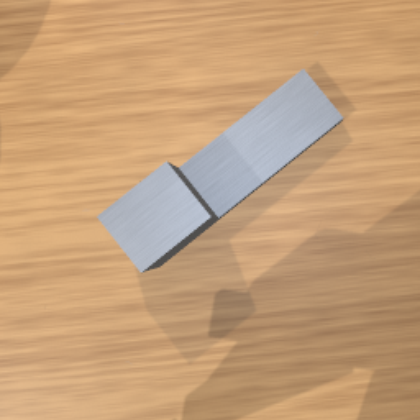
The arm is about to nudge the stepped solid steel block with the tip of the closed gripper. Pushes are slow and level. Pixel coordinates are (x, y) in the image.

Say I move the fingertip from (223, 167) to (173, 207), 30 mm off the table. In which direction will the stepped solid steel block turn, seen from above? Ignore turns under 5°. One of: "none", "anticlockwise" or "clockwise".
none
